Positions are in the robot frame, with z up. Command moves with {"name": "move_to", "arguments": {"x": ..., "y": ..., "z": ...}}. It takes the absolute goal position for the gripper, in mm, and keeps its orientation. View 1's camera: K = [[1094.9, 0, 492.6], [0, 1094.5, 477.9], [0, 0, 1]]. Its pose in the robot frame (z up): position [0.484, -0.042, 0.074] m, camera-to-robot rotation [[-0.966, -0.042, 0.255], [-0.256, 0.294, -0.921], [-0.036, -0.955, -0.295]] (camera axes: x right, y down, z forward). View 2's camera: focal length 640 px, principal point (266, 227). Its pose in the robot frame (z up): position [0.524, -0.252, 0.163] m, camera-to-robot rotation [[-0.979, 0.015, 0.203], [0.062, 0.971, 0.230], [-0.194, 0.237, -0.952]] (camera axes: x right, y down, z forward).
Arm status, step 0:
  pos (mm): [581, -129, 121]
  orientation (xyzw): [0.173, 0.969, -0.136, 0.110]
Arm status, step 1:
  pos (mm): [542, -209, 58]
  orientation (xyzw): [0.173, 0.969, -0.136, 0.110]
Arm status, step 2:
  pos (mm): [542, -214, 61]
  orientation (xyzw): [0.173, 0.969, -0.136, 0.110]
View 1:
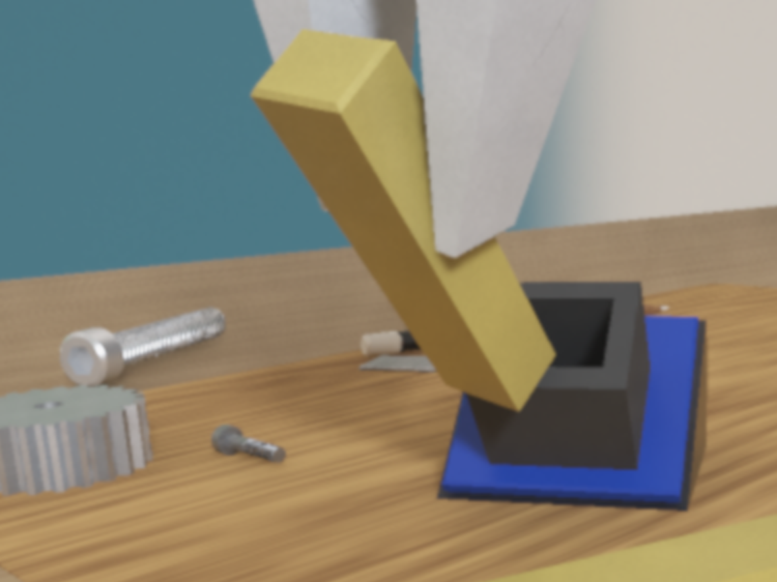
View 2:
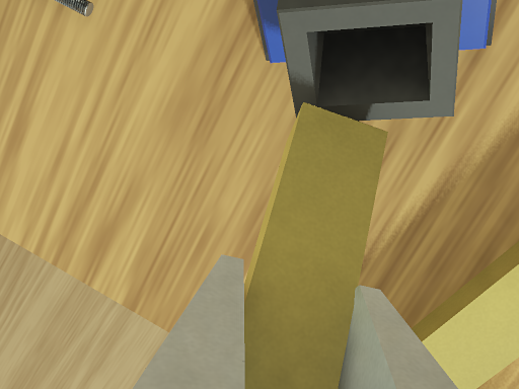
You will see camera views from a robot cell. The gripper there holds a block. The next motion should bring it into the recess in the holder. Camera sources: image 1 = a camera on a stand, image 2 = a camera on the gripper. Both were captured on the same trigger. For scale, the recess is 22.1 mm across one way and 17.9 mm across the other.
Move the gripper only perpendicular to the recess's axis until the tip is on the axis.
{"name": "move_to", "arguments": {"x": 535, "y": -224, "z": 69}}

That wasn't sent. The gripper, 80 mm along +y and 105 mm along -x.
{"name": "move_to", "arguments": {"x": 437, "y": -134, "z": 61}}

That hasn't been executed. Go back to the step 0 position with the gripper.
{"name": "move_to", "arguments": {"x": 581, "y": -129, "z": 121}}
